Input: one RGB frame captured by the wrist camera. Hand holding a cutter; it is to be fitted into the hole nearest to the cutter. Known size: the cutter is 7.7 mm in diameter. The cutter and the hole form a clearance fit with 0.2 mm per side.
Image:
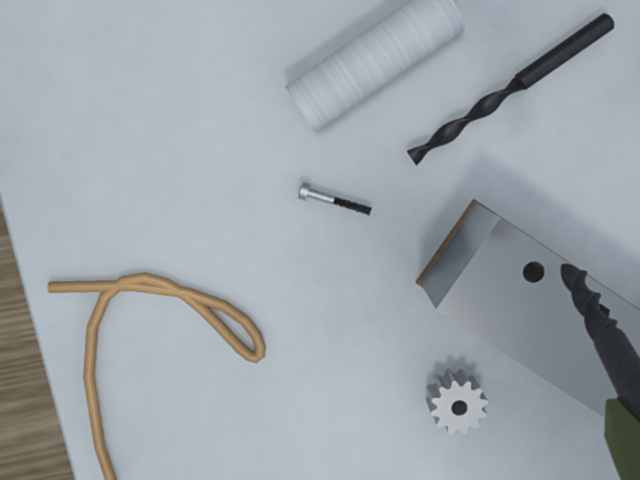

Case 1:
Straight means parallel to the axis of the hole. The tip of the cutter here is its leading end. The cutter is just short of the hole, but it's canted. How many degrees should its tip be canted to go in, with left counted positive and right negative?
+10°
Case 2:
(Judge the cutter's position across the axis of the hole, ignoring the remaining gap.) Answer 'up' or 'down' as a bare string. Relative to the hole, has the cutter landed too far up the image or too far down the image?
up
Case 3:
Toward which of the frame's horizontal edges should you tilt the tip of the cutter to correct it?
Toward the bottom edge
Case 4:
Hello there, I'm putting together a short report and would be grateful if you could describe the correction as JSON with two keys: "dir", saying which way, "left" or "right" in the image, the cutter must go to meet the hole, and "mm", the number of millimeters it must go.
{"dir": "right", "mm": 1}
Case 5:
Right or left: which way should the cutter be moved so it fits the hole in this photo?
right
